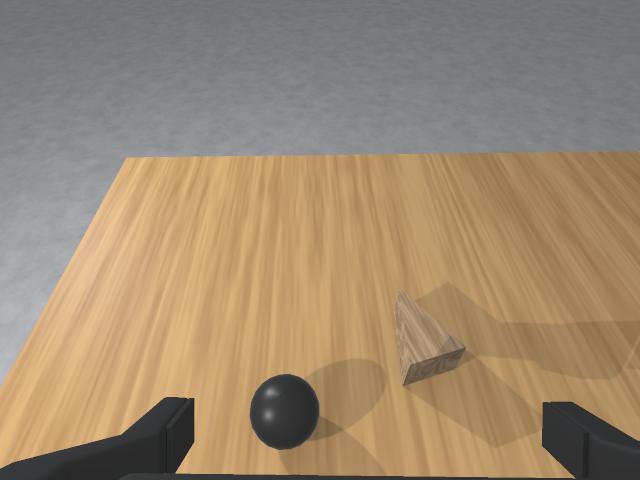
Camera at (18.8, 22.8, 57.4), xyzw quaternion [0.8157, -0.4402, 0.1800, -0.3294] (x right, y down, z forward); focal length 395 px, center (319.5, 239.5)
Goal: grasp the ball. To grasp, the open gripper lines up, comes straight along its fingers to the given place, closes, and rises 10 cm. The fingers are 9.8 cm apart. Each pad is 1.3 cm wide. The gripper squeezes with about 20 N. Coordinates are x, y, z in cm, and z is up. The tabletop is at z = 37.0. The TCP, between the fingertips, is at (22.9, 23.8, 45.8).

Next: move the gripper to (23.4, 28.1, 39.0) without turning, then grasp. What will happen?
It's held firmly, and lifts cleanly.
